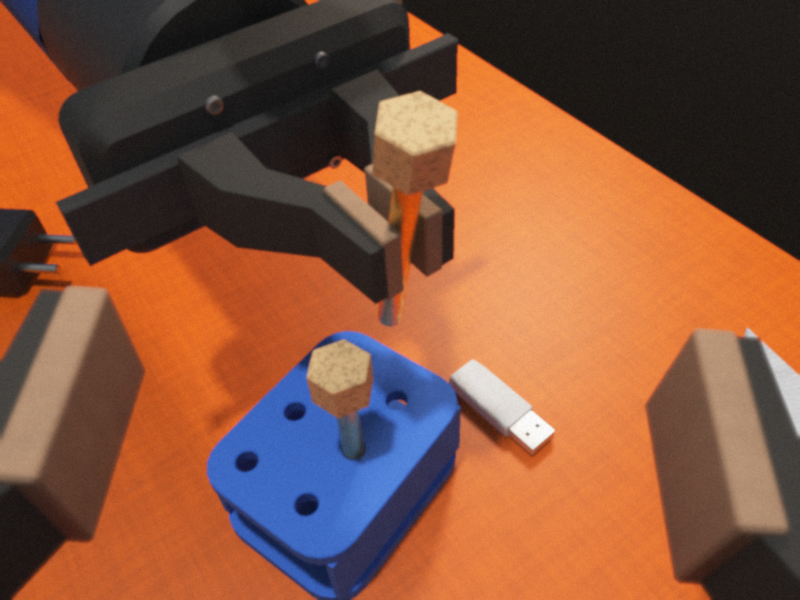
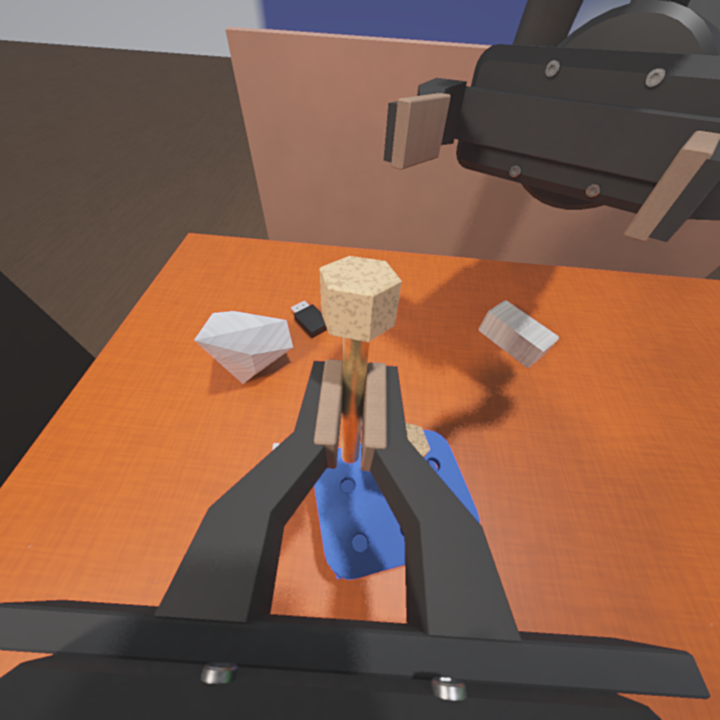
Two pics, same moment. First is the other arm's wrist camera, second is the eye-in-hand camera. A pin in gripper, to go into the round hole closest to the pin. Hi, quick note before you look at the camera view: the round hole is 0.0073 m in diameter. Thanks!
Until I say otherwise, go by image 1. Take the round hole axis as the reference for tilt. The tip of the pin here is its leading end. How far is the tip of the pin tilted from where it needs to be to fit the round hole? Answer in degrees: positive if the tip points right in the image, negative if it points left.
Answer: -7°

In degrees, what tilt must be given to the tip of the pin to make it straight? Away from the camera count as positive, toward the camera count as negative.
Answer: -10°
